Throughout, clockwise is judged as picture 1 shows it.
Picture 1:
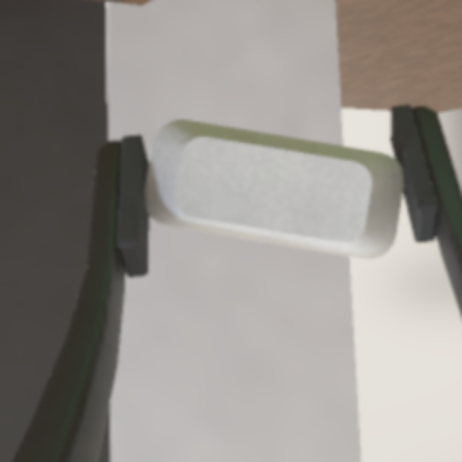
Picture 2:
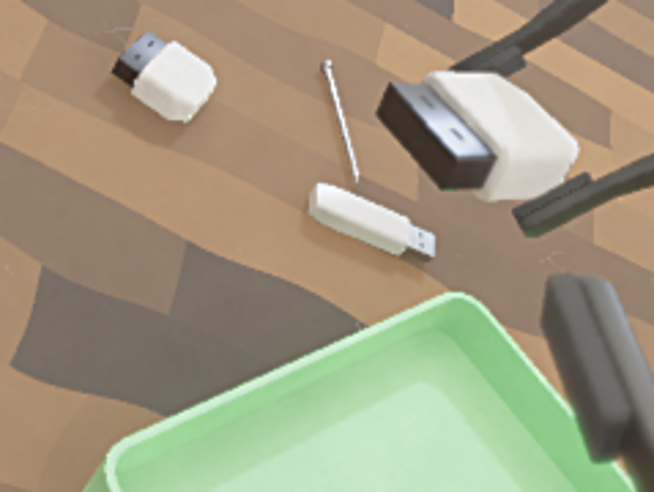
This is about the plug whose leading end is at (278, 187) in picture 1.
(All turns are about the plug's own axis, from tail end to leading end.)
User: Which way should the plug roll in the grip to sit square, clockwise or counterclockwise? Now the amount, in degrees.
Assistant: Counterclockwise, 16°
